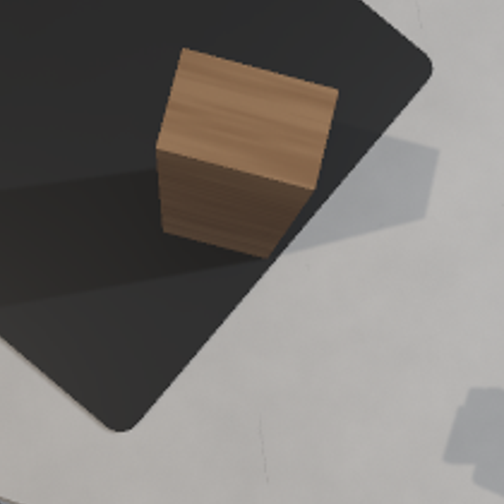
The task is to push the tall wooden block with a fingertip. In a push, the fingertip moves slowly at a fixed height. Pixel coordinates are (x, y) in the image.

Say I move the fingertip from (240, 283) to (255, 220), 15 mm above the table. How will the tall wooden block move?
It slides, and turns counterclockwise by about 25° (seen from above).
